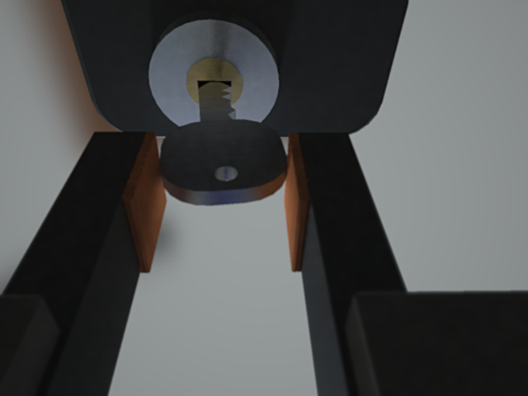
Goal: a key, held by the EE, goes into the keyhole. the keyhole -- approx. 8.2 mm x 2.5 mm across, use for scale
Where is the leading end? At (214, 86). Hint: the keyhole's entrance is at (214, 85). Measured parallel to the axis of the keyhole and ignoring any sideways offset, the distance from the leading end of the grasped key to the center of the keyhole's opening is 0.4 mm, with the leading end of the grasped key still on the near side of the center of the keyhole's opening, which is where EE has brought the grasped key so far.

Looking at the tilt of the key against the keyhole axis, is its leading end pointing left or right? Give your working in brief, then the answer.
Leading end at (214, 86)
30 mm back along its center line: (223, 156)
If it were straight, that would be at (205, 166)
The difference has a component of 16.5 px right
At about 5.32 px/mm, that's 16.5 / 5.32 = 3.1 mm
Its back end leans asin(3.1 / 30) = 6° that way, so its leading end points left
Answer: left
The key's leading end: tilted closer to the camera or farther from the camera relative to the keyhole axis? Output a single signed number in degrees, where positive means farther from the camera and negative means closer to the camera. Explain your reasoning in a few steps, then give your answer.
Leading end at (214, 86)
30 mm back along its center line: (223, 156)
If it were straight, that would be at (205, 166)
The difference has a component of 10.7 px closer to the camera
At about 4.07 px/mm, that's 10.7 / 4.07 = 2.6 mm
Its back end leans asin(2.6 / 30) = 5° that way, so its leading end points farther from the camera
Answer: 5
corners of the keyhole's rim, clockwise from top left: (197, 80), (231, 80), (231, 89), (198, 89)
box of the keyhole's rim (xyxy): [197, 80, 231, 89]
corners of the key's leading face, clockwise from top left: (209, 82), (219, 81), (219, 89), (209, 90)
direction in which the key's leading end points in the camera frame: [-0.14, -0.65, 0.75]
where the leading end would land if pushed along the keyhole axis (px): (214, 85)
